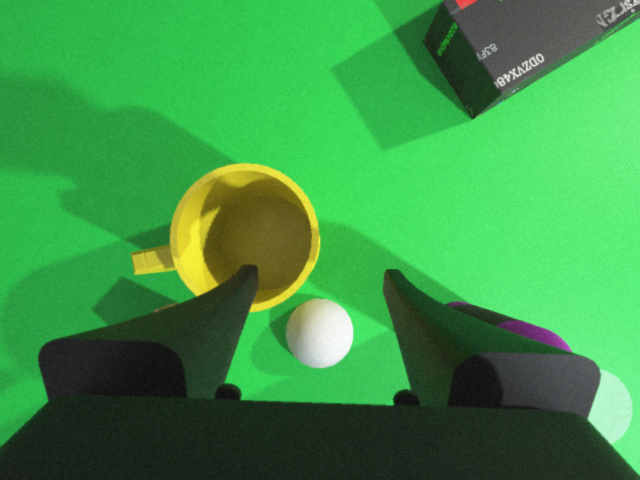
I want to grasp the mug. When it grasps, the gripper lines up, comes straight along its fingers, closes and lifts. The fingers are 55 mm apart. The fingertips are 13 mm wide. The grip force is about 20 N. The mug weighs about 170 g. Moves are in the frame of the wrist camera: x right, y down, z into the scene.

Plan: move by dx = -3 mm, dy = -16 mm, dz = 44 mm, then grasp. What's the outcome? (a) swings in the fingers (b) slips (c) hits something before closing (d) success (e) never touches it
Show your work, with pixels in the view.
Open fingertips: (267, 240) and (363, 243)
Their height above the table: 48 mm
Way in: clear.
The fingers overlap it by 31 mm from their tips.
Width at the pads: 8 mm
Once gripped, the pads press on it about 10° from head-on.
Weight: about 170 g
Center of mass: (251, 242)
The pads can hold that.
Answer: d

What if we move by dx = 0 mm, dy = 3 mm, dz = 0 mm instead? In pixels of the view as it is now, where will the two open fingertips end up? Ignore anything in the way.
(258, 284) and (383, 288)

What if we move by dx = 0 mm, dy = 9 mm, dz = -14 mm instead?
(251, 304) and (389, 308)
